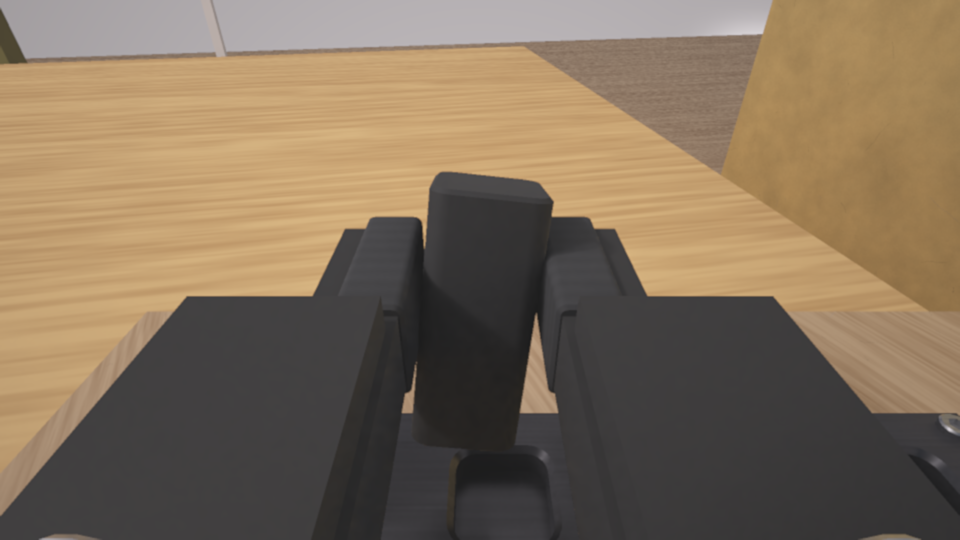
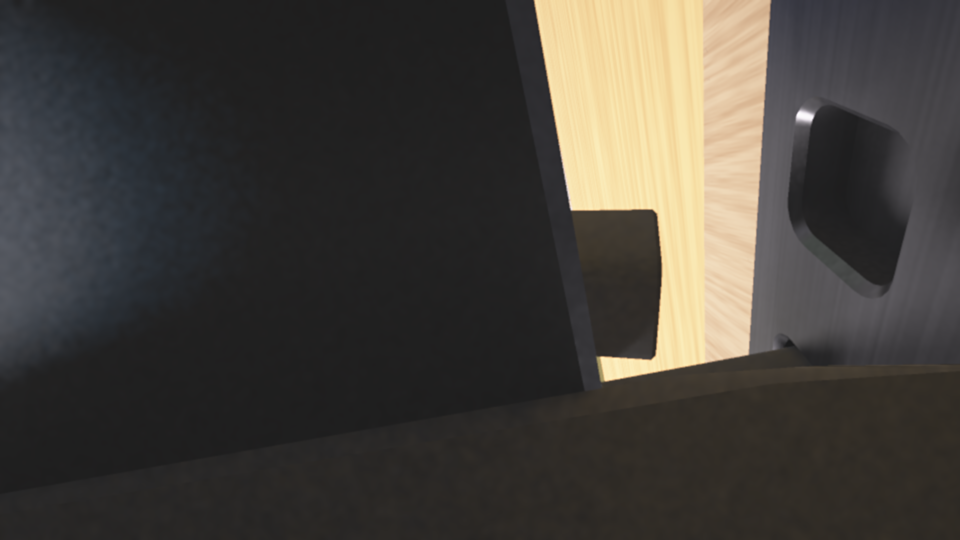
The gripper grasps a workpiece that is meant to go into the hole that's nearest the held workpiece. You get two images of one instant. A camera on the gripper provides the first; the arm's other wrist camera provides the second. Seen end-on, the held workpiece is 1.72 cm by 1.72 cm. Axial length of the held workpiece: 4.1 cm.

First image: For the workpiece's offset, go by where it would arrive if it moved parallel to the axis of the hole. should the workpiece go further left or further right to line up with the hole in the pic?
further right
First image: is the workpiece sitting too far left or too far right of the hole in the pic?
too far left
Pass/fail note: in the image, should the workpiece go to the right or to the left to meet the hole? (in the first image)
To the right
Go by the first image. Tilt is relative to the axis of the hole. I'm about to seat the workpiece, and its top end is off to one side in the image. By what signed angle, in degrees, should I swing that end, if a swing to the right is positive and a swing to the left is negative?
-6°
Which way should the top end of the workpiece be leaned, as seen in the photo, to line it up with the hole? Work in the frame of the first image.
Left
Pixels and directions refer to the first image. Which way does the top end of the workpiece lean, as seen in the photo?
Right
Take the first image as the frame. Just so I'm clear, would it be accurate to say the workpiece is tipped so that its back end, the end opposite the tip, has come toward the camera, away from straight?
No
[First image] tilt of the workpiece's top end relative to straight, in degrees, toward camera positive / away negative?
-15°
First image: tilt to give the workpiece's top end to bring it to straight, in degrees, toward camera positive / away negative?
+15°
